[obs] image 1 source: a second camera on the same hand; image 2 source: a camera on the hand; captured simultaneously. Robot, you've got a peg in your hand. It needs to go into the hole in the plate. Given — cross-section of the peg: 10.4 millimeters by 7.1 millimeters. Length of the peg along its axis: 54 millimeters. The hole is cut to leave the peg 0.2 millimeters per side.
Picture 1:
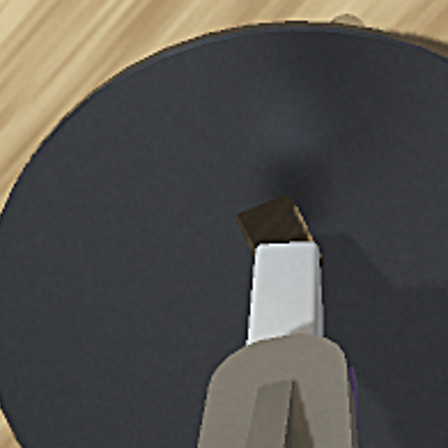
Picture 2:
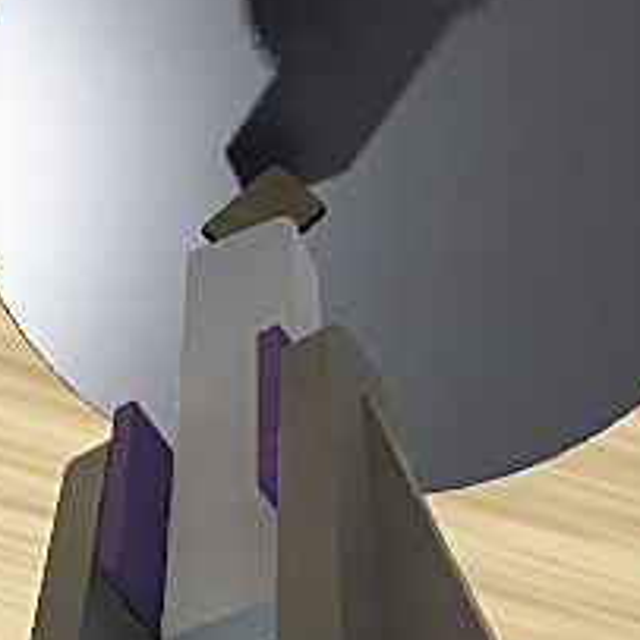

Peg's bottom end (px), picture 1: [289, 284]
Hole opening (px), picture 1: [279, 241]
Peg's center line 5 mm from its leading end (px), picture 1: [288, 309]
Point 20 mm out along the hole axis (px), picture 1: [274, 336]
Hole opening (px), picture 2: [263, 220]
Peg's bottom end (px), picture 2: [252, 265]
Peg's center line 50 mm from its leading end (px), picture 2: [250, 620]
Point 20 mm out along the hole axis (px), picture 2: [264, 327]
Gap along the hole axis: 11 mm
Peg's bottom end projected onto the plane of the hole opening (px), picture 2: [252, 210]
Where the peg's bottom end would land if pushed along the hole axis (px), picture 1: [291, 236]
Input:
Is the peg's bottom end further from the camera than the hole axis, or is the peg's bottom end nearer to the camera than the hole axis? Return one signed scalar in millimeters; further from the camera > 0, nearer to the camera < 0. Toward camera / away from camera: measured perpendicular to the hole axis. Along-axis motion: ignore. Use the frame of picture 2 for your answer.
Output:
-1
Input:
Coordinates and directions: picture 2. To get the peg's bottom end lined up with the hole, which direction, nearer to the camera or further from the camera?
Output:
Further
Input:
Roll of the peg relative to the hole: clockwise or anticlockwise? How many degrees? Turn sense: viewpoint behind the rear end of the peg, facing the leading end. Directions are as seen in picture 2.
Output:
Clockwise, 21°
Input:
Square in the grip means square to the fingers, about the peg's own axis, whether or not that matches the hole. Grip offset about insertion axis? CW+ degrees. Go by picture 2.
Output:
+8°
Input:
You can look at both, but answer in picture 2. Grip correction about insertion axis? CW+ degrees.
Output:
-8°
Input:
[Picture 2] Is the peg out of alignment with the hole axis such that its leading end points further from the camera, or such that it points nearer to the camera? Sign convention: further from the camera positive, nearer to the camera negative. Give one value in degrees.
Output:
0
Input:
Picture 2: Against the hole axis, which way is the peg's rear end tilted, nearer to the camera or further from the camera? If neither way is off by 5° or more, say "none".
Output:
none
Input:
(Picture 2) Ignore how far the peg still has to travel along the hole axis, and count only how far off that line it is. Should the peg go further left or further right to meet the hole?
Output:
right
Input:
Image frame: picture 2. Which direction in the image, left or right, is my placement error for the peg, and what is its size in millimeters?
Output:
Left, 1 mm
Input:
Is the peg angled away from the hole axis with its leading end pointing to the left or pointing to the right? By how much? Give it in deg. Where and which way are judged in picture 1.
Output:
0°
